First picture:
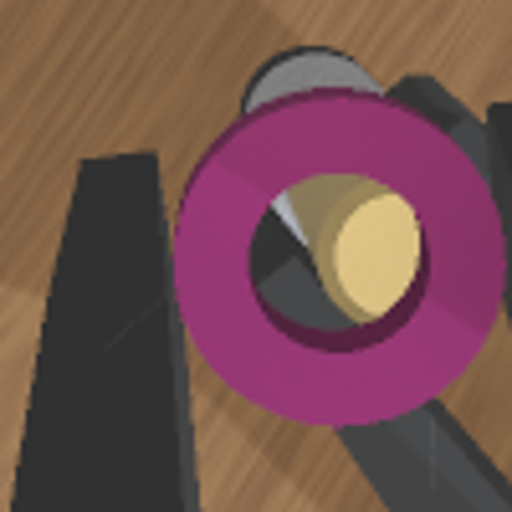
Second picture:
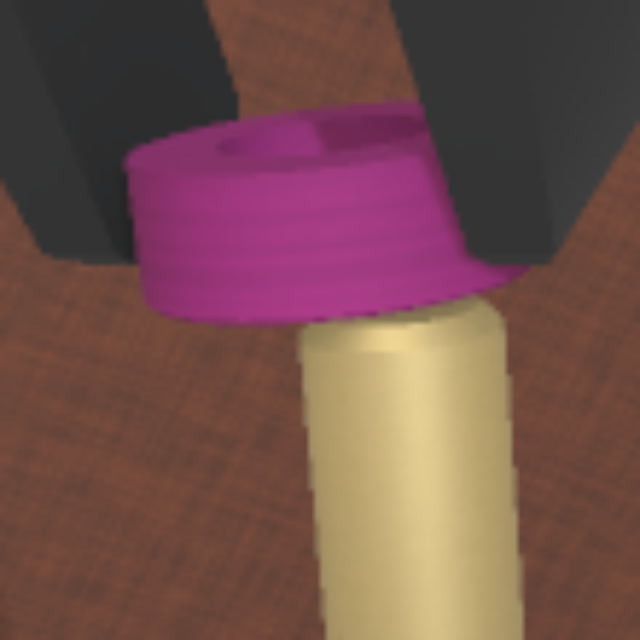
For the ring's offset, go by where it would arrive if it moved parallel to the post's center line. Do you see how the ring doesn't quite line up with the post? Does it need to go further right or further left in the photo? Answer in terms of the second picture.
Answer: It needs to go further right.
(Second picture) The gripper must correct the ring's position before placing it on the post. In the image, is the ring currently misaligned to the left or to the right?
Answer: To the left
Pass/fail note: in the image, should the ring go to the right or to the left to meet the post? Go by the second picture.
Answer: To the right
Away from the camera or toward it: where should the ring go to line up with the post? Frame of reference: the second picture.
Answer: Toward it
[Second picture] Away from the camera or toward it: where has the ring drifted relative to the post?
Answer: Away from it
